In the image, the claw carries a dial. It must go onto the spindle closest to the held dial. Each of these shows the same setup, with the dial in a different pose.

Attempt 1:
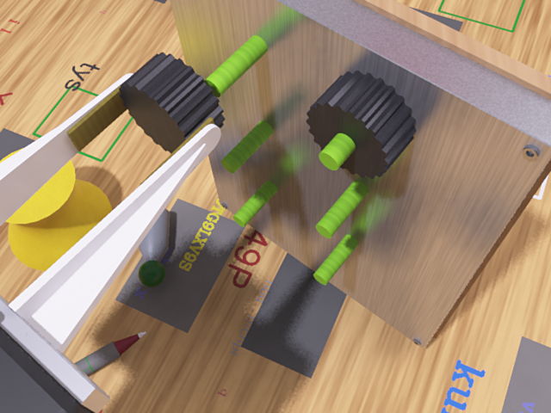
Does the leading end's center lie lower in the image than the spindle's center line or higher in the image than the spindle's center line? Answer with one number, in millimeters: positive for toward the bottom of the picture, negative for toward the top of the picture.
-5
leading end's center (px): (188, 92)
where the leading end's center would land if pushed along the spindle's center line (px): (203, 78)

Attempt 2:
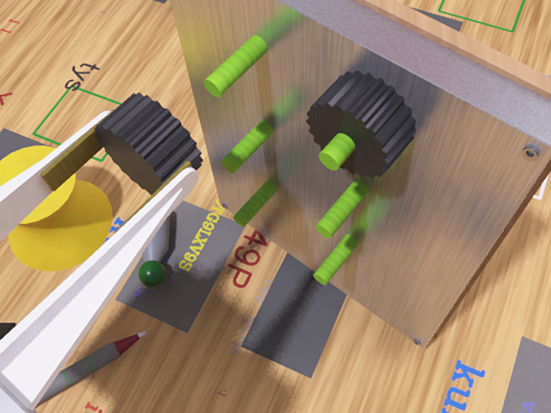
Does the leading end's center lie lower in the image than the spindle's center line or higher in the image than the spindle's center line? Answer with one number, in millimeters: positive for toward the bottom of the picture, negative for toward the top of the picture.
0
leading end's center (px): (166, 131)
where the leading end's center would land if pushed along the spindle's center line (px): (212, 88)

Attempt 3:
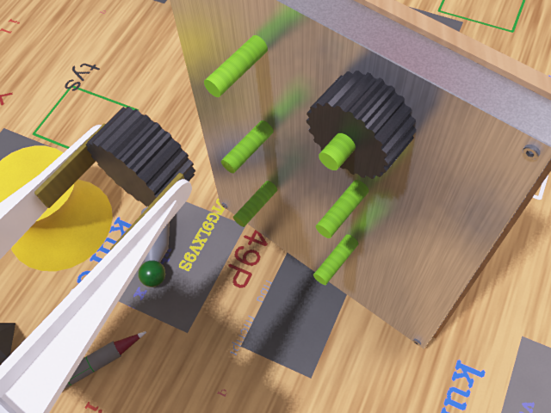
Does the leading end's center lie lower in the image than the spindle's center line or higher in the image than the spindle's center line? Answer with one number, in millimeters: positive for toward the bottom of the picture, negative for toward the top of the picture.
1
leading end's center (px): (158, 142)
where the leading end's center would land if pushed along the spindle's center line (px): (212, 92)

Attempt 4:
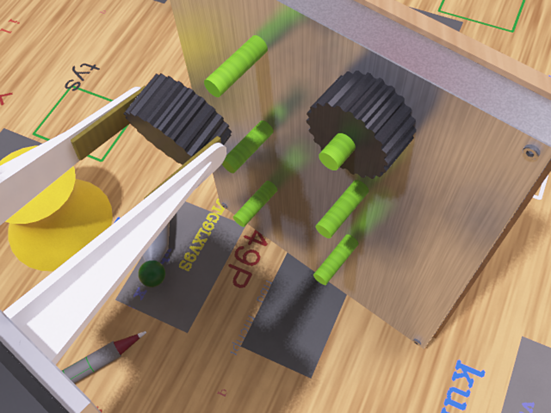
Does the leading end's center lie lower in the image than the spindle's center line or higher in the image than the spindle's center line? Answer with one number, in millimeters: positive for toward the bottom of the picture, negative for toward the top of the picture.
0
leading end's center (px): (193, 106)
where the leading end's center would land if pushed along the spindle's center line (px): (213, 87)

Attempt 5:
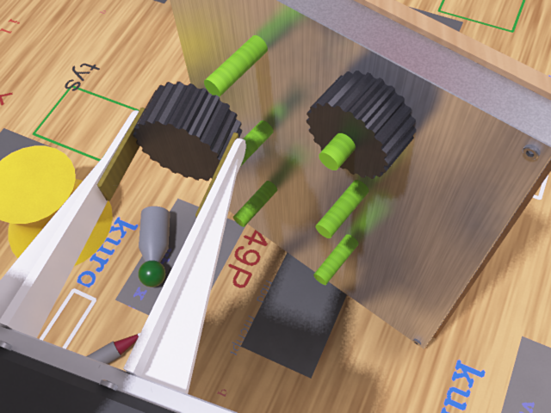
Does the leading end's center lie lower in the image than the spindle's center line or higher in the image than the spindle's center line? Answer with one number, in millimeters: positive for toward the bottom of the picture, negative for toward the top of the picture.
3
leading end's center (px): (198, 114)
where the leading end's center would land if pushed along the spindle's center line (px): (218, 94)

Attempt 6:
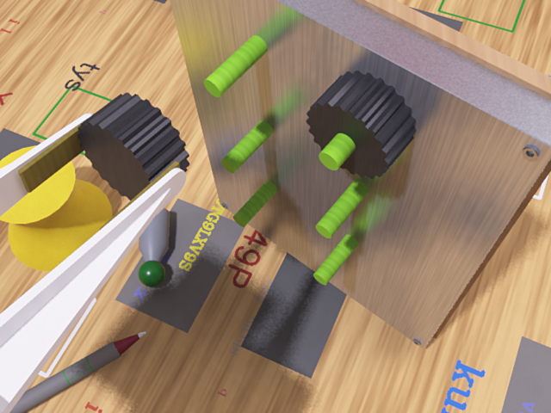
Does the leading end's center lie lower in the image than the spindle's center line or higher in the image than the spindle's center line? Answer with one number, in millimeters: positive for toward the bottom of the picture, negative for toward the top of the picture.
-2
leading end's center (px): (151, 135)
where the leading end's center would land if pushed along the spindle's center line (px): (209, 81)

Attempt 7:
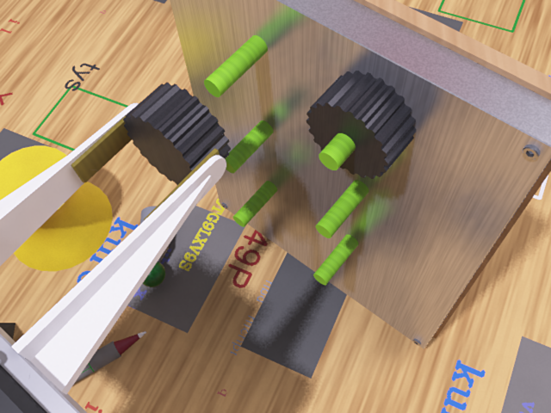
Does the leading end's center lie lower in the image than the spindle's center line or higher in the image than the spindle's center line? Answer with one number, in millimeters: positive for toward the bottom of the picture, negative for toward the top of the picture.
4
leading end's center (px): (193, 121)
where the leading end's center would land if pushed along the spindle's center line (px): (221, 95)

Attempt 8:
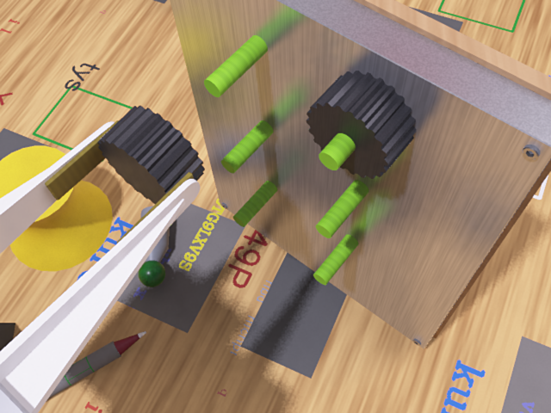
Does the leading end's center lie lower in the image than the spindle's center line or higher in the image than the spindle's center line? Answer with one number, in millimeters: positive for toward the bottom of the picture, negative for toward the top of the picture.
3
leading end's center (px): (168, 141)
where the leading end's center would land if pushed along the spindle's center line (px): (214, 98)
